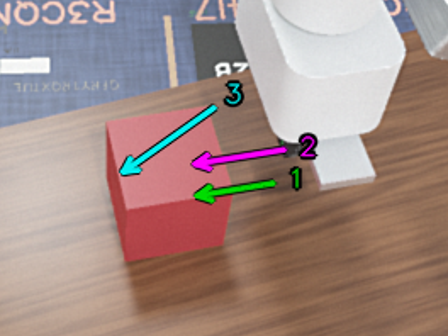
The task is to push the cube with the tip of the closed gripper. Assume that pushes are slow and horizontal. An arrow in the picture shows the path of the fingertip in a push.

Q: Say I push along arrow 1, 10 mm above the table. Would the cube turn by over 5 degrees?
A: No
